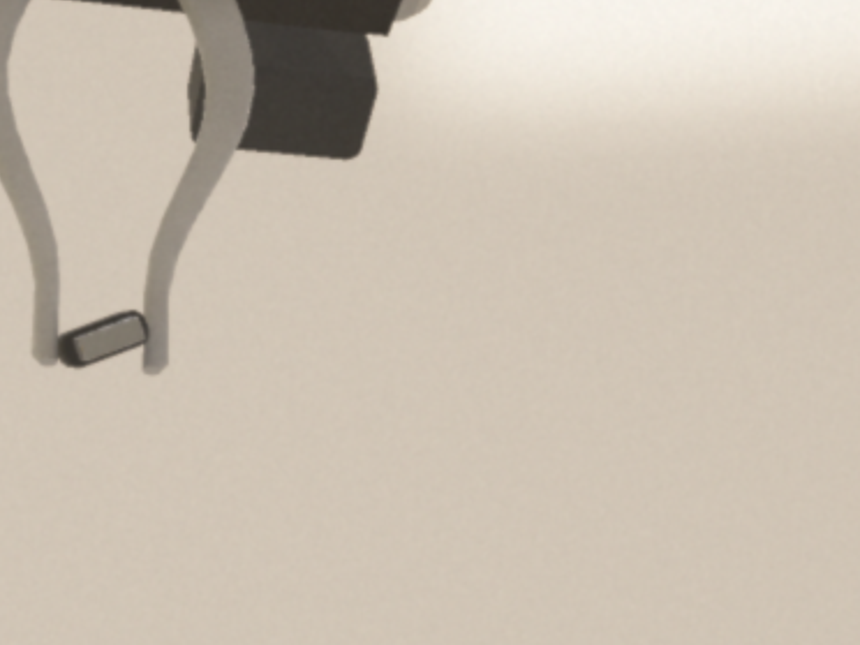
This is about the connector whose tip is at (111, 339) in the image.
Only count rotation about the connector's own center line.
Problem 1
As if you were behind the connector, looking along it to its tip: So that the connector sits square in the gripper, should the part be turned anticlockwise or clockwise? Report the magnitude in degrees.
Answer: anticlockwise, 25°
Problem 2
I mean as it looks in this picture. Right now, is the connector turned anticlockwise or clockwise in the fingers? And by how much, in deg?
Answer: anticlockwise, 25°
